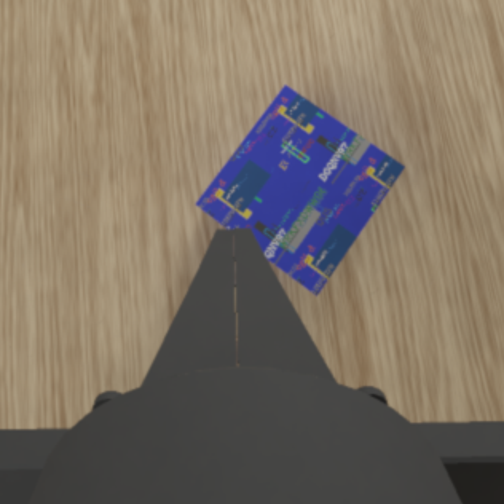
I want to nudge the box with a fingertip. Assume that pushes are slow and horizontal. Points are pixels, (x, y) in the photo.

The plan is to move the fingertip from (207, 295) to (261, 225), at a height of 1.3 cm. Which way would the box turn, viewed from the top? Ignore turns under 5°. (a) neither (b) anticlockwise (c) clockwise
a
